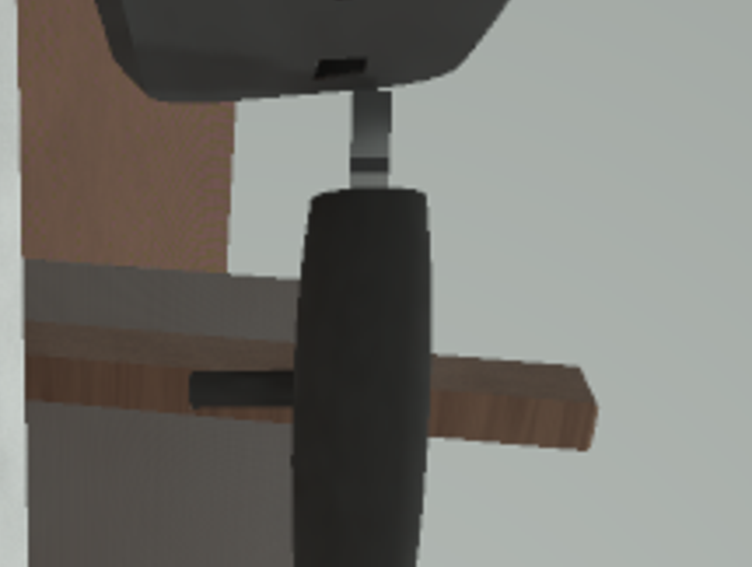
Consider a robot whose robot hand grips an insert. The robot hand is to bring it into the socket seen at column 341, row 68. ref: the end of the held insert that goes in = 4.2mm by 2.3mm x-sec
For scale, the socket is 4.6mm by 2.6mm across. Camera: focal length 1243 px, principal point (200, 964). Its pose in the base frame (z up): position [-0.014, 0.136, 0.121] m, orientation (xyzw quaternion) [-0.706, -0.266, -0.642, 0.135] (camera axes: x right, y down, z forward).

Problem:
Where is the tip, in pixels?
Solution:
(371, 97)
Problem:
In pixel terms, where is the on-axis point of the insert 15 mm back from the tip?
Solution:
(361, 379)
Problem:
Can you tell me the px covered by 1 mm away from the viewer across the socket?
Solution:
4.4
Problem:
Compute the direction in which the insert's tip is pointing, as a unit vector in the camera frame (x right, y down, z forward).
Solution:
[-0.01, -0.92, -0.39]
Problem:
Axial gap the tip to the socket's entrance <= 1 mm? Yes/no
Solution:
yes
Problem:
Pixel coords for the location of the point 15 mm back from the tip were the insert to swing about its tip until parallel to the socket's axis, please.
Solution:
(375, 379)
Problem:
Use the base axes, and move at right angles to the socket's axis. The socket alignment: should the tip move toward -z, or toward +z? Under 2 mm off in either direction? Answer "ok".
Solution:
ok
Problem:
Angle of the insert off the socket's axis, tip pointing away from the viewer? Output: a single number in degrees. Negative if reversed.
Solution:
1
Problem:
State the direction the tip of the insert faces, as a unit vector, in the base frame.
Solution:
[-0.83, 0.55, -0.09]
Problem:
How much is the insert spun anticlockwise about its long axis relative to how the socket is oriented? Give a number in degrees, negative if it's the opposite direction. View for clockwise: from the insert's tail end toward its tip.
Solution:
5
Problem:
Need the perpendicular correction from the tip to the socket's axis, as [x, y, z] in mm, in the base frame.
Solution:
[-2.6, -4.5, -1.3]
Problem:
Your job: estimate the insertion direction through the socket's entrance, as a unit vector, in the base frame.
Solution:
[-0.84, 0.52, -0.15]
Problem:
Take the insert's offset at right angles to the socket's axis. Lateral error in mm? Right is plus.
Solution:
1.7 mm
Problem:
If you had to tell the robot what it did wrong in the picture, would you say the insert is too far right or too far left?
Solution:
I'd say it's too far right.
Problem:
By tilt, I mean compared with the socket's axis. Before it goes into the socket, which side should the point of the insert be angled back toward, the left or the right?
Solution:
It should be angled back toward the left.
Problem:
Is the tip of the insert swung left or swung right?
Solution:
It's swung right.
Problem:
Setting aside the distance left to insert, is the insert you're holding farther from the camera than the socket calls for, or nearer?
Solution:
Farther
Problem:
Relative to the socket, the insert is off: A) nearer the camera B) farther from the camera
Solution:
B
